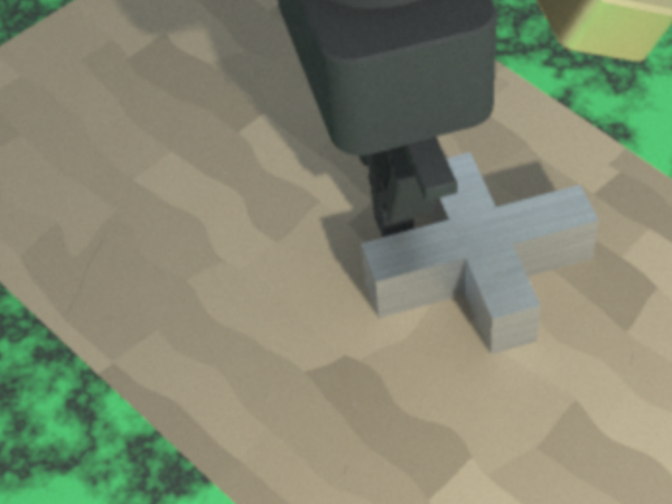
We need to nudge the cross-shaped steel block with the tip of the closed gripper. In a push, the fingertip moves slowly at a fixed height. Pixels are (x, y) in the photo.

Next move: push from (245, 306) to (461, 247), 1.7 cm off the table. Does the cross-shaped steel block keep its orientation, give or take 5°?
Yes

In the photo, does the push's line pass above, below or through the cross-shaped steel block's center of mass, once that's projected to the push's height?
Through it

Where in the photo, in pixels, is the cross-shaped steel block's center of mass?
(480, 251)
